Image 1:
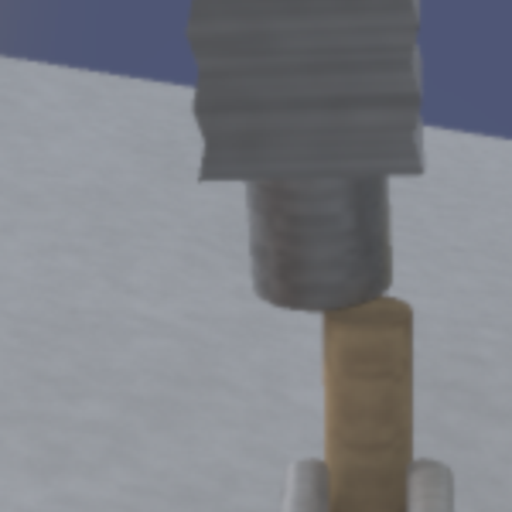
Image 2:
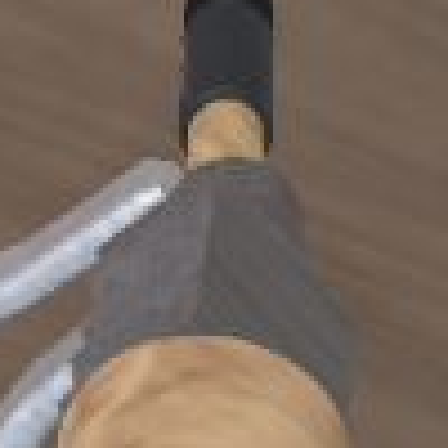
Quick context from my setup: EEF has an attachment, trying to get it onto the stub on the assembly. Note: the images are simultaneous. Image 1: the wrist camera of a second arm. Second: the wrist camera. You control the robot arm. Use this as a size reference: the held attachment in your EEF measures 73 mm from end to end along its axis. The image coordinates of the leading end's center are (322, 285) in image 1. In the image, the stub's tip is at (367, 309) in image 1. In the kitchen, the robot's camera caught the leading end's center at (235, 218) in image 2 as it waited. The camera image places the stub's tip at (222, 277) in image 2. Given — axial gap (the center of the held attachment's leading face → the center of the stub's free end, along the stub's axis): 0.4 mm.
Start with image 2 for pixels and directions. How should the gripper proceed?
Swing the attachment's back end 3 deg right, pivoting on its leading end. Move the attachment 1 mm left and 6 mm away from the camera. Then slide it straight on.
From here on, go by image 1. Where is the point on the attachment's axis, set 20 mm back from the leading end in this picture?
(309, 49)
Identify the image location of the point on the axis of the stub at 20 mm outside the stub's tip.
(364, 64)
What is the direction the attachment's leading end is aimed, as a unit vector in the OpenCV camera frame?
[0.04, 0.93, 0.35]
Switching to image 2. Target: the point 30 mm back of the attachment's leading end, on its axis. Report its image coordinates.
(211, 406)
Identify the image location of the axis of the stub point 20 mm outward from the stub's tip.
(219, 400)
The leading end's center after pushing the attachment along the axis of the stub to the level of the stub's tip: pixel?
(235, 215)
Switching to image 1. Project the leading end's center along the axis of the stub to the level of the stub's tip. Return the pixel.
(322, 290)
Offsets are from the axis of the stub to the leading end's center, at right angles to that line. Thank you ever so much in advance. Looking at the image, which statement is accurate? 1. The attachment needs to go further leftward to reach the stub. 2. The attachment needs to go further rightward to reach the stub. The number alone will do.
2
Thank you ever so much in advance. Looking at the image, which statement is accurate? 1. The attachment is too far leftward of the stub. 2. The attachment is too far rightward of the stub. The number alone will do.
1
